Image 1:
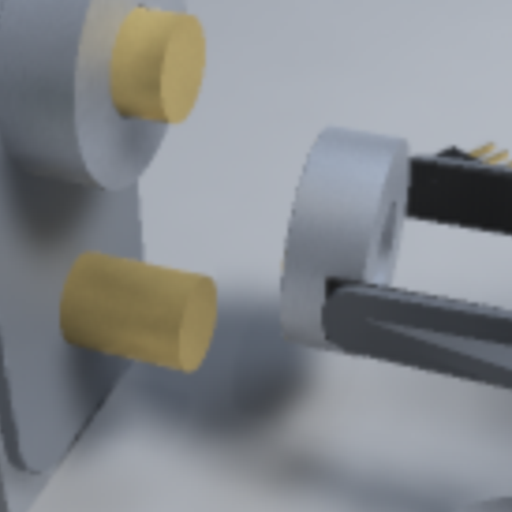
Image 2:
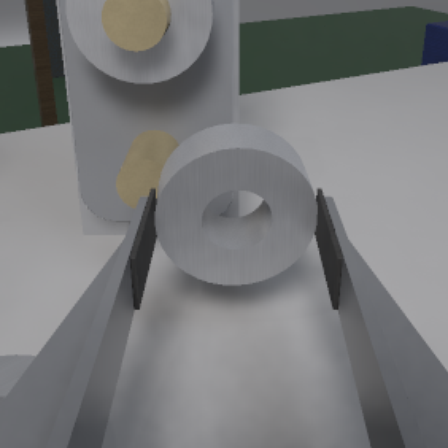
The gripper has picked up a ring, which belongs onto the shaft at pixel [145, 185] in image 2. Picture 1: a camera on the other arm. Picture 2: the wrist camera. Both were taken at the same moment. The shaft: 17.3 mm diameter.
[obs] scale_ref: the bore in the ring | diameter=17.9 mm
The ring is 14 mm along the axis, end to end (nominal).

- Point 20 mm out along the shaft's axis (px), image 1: (307, 347)
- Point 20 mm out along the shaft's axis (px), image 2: (133, 221)
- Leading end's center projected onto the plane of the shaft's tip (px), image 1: (251, 223)
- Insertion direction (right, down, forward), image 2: [0.00, -0.36, 0.93]
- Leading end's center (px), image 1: (309, 233)
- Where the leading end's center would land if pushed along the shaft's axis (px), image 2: (233, 171)
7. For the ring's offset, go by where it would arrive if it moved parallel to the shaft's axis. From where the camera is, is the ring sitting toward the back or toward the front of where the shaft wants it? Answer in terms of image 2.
front
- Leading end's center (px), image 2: (233, 190)
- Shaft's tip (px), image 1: (198, 324)
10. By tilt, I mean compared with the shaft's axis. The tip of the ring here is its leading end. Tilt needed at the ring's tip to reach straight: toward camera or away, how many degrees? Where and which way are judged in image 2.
Away, 2°
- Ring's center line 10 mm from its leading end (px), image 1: (362, 243)
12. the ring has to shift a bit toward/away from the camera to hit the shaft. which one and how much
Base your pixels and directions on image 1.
toward, 18 mm
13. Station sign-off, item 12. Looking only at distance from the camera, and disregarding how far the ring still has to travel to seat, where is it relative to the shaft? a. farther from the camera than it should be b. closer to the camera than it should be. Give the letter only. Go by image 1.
a
